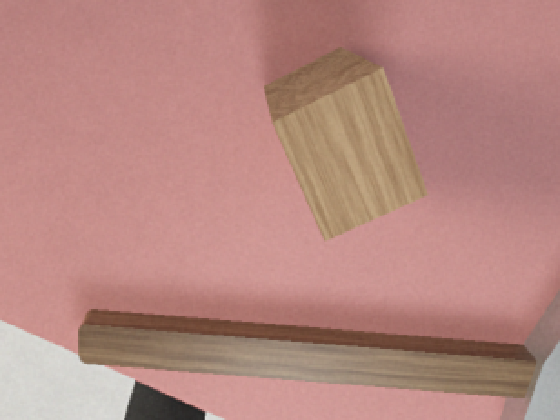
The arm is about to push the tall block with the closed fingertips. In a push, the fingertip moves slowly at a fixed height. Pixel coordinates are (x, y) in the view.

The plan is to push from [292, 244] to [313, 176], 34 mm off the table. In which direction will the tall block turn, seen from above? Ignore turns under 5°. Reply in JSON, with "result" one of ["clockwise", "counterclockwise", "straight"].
{"result": "straight"}
